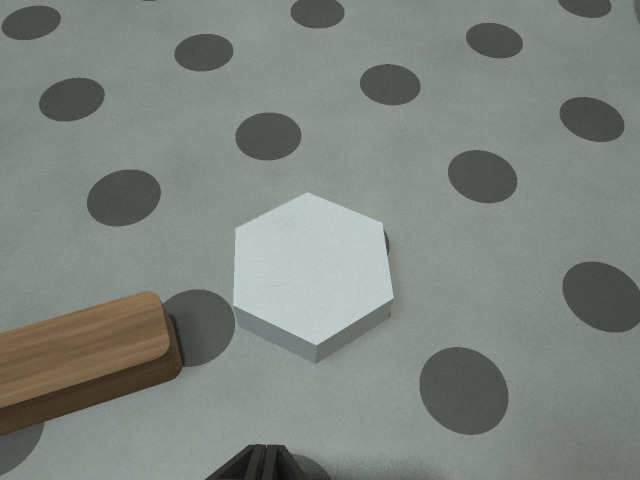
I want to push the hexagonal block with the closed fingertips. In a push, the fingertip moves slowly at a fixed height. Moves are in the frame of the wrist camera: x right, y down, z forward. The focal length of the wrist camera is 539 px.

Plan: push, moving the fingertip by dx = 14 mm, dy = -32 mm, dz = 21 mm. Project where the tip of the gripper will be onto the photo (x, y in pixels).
(326, 318)

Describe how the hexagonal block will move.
It slides, and turns counterclockwise by about 15° (seen from above).

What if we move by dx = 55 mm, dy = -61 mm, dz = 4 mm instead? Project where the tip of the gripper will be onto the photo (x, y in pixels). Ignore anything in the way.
(497, 207)
